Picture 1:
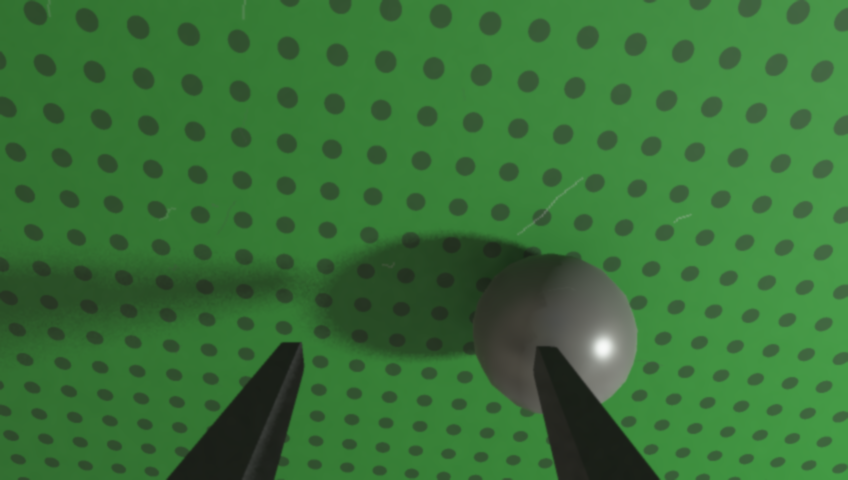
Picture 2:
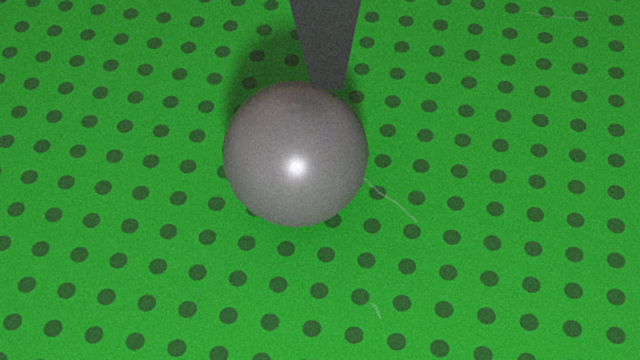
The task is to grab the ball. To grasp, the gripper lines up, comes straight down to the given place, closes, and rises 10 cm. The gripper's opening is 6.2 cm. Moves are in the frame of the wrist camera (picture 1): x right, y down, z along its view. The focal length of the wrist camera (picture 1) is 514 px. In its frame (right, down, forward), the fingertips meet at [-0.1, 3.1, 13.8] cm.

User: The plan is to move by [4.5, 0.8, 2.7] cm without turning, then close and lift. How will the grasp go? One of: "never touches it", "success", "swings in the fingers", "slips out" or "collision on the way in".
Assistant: success

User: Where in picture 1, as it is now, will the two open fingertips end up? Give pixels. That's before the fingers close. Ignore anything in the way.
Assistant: [462, 359] and [655, 362]
